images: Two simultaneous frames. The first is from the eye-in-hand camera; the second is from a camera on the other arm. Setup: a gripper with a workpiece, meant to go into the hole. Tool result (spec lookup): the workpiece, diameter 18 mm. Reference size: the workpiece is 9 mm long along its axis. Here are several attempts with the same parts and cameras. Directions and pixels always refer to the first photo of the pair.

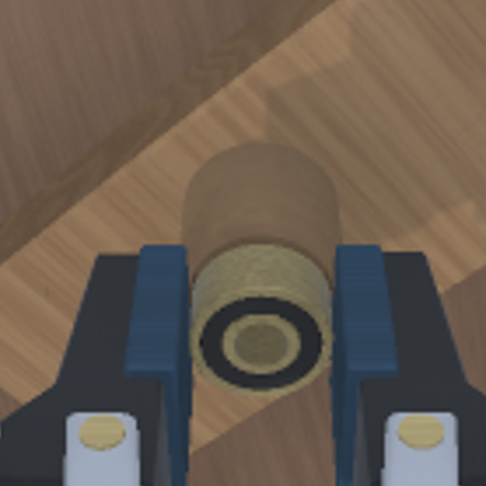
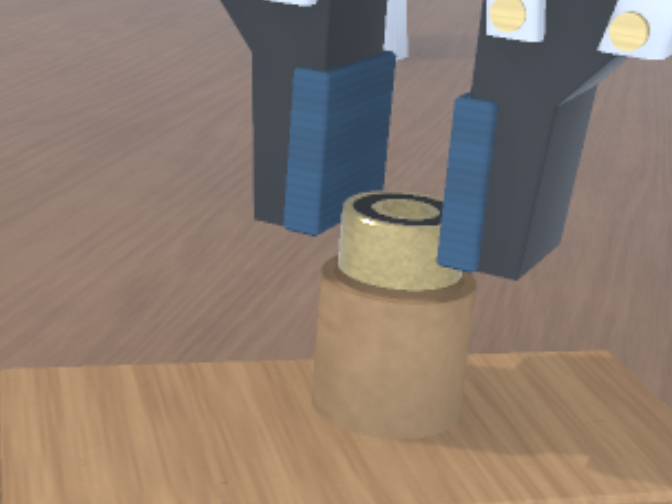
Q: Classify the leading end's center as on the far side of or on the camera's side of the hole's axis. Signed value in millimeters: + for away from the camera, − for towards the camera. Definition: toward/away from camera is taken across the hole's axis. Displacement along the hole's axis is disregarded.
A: 0.0

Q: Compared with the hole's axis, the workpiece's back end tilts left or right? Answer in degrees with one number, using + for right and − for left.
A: 0.0

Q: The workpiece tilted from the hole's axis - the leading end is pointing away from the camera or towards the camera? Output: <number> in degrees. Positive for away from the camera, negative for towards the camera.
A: 0.0

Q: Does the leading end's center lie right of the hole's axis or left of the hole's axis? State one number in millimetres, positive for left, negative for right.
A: 0.0

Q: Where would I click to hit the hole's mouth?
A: (261, 295)

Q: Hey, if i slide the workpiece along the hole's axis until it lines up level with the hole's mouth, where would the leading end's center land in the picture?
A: (261, 295)

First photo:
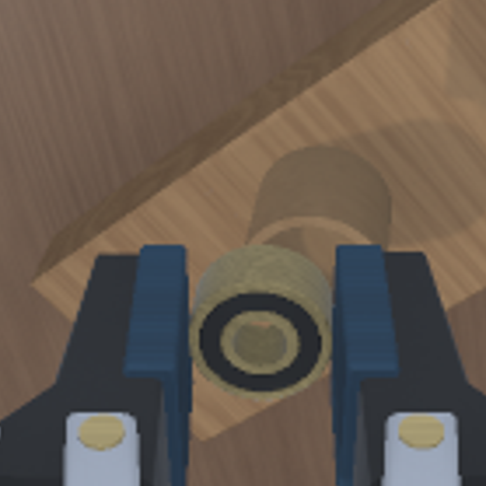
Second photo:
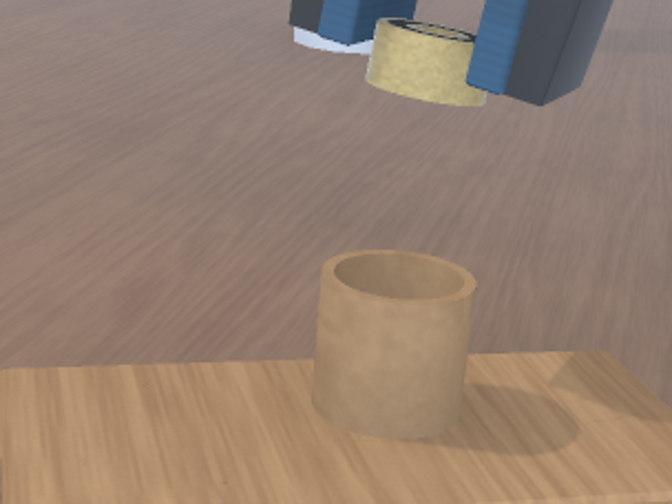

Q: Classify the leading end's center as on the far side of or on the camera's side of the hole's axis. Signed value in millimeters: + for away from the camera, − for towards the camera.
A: -12.6

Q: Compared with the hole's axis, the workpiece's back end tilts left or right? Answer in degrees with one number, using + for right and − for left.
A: +3.7

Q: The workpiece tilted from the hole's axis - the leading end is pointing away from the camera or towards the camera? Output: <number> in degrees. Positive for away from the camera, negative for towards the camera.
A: +5.6

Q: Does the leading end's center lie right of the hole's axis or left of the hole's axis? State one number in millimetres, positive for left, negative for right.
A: +6.0

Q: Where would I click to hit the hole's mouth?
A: (312, 277)

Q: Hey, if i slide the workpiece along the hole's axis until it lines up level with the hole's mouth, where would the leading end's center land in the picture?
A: (285, 202)

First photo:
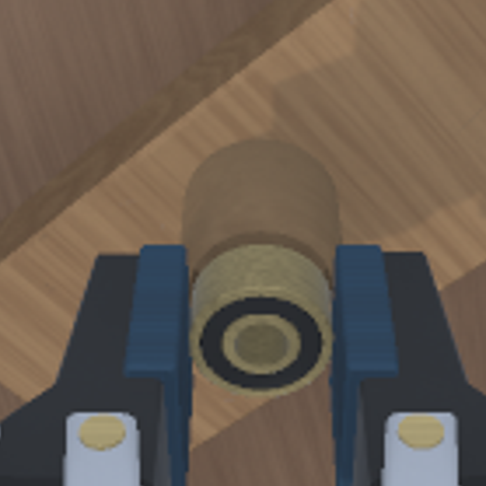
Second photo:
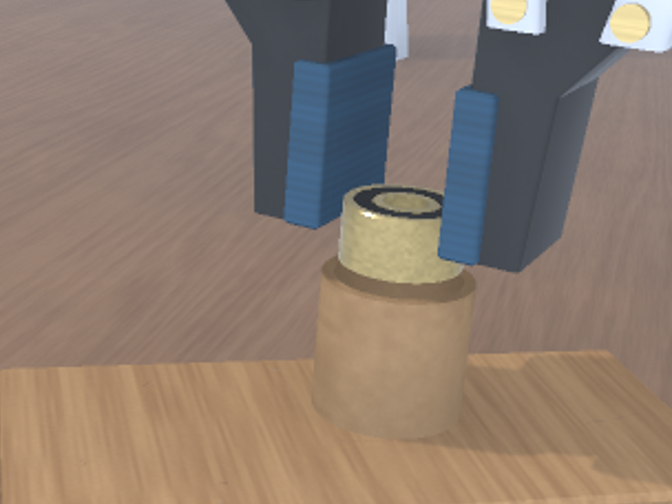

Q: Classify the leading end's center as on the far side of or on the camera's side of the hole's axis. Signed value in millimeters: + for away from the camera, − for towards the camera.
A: 0.0

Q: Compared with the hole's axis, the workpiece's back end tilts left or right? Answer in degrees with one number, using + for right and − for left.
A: 0.0

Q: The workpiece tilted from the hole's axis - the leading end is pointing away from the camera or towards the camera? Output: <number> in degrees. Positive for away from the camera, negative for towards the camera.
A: 0.0

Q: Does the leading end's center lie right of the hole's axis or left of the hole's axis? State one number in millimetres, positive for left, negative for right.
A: 0.0

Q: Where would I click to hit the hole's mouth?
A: (261, 291)

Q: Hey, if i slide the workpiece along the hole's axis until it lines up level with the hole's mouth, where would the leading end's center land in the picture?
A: (261, 291)

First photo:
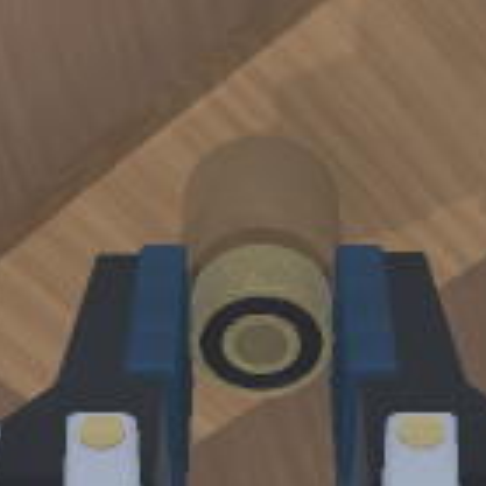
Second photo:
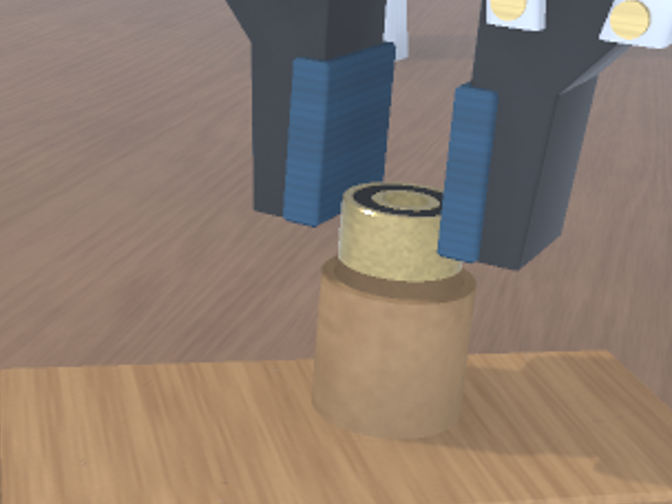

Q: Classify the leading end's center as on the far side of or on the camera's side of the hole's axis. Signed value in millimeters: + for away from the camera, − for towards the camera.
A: +0.3

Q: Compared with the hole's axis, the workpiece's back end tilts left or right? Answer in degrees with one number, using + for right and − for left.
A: +0.1

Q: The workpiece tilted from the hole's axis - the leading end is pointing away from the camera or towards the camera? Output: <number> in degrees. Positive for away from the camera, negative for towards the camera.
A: 0.0

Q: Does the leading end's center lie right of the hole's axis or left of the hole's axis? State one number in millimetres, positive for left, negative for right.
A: 0.0

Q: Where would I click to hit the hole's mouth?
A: (261, 287)

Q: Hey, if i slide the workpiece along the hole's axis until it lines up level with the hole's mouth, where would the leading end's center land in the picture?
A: (261, 289)

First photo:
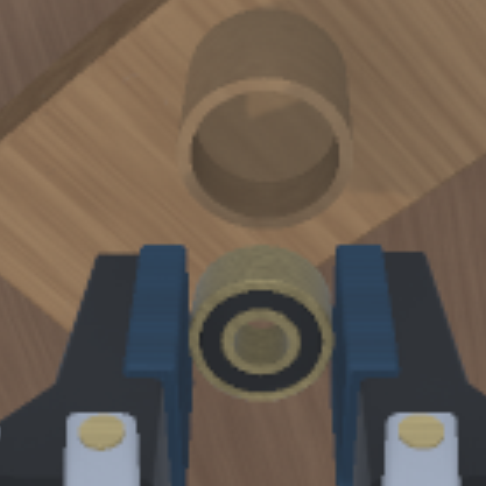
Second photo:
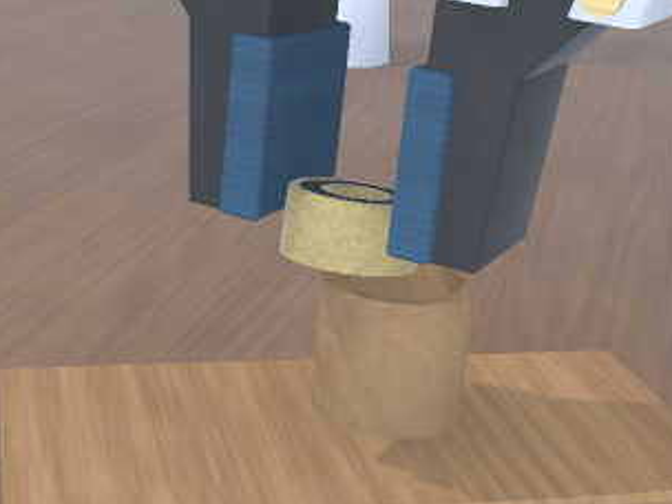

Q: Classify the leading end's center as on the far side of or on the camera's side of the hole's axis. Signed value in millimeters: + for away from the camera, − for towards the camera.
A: +18.0

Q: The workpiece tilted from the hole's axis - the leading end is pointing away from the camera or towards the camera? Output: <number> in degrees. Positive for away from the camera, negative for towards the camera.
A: +7.5

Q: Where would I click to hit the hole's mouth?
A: (264, 156)

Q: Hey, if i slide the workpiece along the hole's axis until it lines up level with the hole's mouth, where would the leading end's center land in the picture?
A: (263, 270)

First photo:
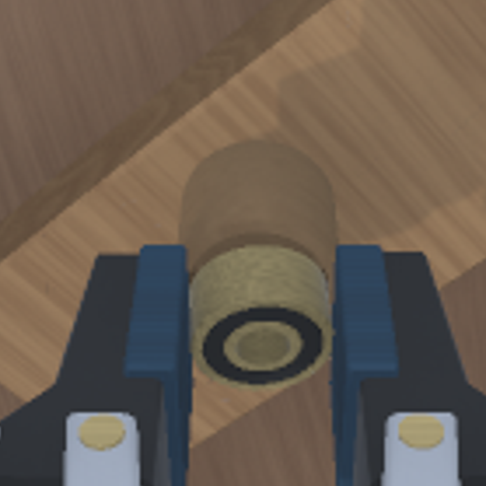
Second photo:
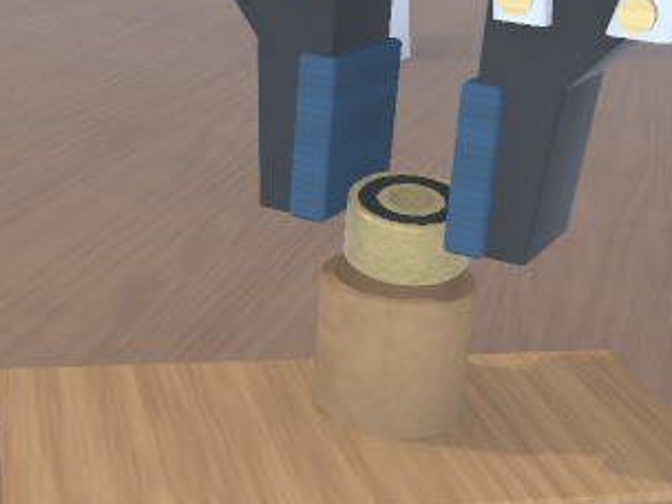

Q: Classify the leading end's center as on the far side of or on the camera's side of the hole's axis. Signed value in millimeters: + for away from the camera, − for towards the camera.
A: -1.7

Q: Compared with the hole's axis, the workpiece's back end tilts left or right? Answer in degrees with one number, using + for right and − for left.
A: +4.3

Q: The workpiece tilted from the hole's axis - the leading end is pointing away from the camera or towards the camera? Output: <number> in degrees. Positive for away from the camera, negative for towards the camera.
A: -10.0

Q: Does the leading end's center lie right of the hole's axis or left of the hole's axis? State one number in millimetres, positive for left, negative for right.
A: 0.0

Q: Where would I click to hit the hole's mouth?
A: (258, 291)

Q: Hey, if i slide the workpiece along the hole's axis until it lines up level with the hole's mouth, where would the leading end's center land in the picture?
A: (257, 281)
